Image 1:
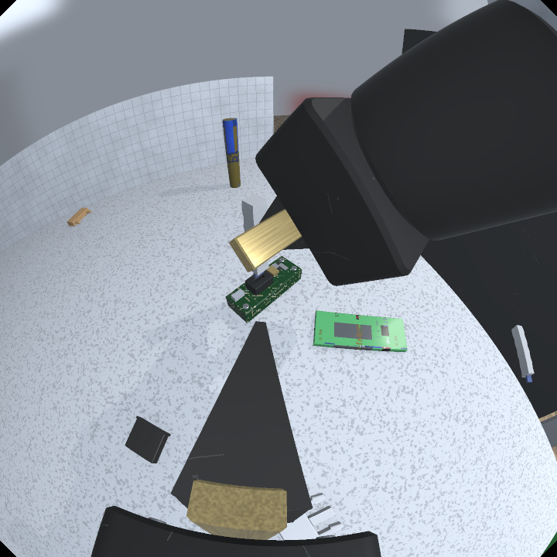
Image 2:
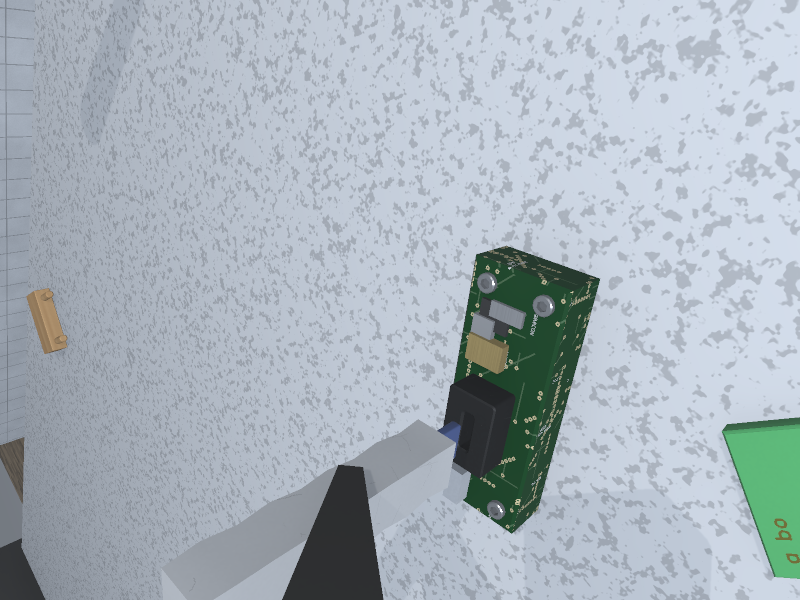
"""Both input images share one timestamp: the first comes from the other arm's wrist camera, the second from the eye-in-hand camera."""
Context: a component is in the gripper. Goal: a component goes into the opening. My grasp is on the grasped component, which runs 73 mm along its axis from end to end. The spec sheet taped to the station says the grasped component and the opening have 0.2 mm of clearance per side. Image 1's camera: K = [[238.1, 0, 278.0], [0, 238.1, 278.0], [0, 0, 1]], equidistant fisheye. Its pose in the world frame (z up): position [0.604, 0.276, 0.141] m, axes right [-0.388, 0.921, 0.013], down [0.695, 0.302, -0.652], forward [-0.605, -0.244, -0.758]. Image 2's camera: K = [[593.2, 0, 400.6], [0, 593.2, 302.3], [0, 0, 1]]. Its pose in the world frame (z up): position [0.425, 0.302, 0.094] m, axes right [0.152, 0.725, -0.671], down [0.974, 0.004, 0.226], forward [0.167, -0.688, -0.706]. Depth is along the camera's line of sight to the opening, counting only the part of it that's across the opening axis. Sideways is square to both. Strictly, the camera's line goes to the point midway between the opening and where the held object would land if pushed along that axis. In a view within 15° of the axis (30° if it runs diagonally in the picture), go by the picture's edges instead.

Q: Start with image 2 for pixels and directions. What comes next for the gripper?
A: It's lined up and straight, so slide it straight in.
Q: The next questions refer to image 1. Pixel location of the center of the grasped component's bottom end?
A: [259, 274]
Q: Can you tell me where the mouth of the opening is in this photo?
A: [259, 278]
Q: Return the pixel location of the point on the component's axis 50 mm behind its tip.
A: [255, 227]
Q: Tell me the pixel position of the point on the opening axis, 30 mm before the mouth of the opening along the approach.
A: [257, 253]
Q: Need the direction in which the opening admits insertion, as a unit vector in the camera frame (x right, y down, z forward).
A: [-0.01, 0.65, 0.76]
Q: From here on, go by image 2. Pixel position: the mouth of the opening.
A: [465, 432]
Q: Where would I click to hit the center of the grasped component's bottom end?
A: [454, 439]
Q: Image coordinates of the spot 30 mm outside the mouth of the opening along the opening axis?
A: [383, 483]
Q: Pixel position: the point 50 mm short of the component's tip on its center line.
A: [293, 542]
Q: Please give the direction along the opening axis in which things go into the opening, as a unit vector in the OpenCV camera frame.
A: [0.67, -0.23, 0.71]
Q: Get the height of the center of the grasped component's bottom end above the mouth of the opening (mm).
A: 5 mm
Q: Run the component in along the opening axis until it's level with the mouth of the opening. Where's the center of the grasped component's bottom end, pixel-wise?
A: [465, 432]
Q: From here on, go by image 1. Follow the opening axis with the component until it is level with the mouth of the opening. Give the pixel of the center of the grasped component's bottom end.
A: [259, 278]
